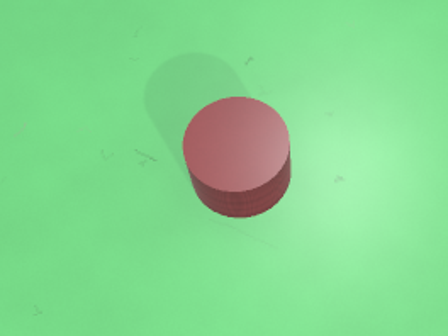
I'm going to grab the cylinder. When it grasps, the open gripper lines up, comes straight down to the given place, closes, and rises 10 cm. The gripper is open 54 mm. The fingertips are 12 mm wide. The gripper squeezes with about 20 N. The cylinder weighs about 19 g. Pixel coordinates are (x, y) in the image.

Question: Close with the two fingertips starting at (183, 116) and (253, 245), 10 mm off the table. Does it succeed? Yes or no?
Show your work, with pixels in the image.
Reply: Way in: clear.
The fingers overlap it by 11 mm from their tips.
Width at the pads: 33 mm
Once gripped, the pads press on it about 15° from head-on.
Weight: about 19 g
Center of mass: (238, 157), 10 mm horizontally from the middle of where it's gripped
The pads can hold that.
Answer: Yes
